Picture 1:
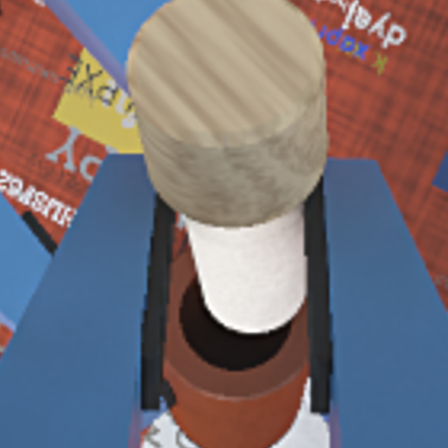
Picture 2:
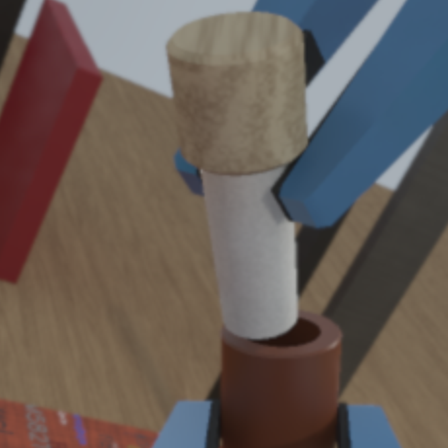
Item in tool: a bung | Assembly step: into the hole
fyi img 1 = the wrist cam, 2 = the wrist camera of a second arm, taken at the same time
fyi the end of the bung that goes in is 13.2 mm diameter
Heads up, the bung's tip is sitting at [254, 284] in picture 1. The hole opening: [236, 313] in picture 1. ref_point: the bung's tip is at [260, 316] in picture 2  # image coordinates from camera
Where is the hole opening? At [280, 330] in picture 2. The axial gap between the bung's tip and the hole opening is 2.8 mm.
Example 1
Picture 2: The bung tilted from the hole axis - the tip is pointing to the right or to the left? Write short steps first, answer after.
Tip at [260, 316]
30 mm back along its center line: [244, 147]
If it were straight, that would be at [262, 132]
The difference has a component of 17.2 px to the left
At about 6.77 px/mm, that's 17.2 / 6.77 = 2.5 mm
Its rear end leans asin(2.5 / 30) = 5° that way, so its tip points to the right
Final answer: right

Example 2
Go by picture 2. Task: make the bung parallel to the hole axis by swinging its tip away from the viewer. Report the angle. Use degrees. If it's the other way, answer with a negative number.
-13

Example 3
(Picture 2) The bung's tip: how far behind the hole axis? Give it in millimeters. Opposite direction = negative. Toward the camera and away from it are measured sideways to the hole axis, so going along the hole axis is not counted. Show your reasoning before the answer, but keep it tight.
Picture 2: tip at [260, 316], hole at [280, 330]
Picture 1: tip at [254, 284], hole at [236, 313]
Let g be the gap along the axis, d the offset away from picture 2's camera, and s the offset to the right in picture 2
s ≈ -3.5 mm
In picture 2 it looks 2.2 mm out along the axis: 0.92 g + 0.4 d = 2.2
In picture 1 it looks 3.4 mm out along the axis: 0.22 g - 0.74 d - 0.64 s = 3.4
Solving: g = 2.7 mm, d = -0.8 mm
Final answer: -0.8
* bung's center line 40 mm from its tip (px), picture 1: [229, 97]
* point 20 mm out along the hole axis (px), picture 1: [236, 271]
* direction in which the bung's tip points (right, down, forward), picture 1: [0.07, 0.59, 0.80]
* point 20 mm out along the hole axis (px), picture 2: [283, 214]
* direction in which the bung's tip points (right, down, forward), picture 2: [0.07, 0.79, 0.61]
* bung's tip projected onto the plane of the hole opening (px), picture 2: [259, 332]
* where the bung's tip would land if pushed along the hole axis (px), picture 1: [254, 289]

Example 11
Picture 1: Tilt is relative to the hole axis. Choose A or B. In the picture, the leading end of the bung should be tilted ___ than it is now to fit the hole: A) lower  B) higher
B

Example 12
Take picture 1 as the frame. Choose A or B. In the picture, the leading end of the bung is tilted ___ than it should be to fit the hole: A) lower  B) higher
A

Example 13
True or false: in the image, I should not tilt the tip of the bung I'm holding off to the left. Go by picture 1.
False

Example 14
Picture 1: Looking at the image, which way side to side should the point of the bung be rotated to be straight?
Left
